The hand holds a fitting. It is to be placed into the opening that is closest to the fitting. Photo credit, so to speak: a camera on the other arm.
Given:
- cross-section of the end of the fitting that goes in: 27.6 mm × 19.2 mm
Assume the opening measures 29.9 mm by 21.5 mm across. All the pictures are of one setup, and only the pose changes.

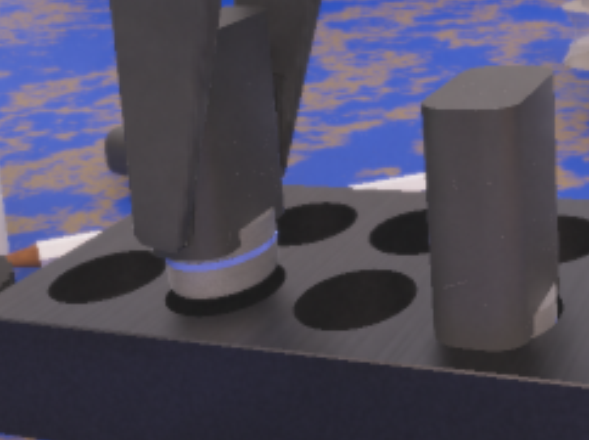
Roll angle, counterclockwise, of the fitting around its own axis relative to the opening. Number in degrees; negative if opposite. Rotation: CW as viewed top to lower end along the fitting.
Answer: 0
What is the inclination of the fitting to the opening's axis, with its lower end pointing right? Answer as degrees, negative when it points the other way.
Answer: 0
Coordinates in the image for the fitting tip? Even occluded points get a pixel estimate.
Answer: (225, 273)
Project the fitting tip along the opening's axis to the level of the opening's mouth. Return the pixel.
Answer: (226, 286)

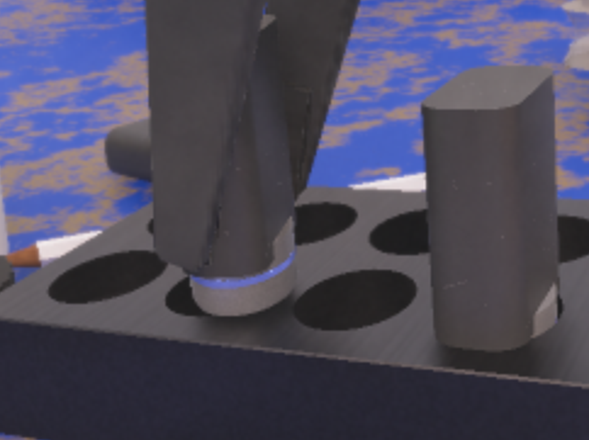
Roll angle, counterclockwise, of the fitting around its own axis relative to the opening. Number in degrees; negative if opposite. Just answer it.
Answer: 12
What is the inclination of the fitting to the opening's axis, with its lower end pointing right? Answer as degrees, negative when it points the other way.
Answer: 1
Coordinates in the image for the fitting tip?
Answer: (246, 287)
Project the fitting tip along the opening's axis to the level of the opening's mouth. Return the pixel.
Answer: (247, 295)
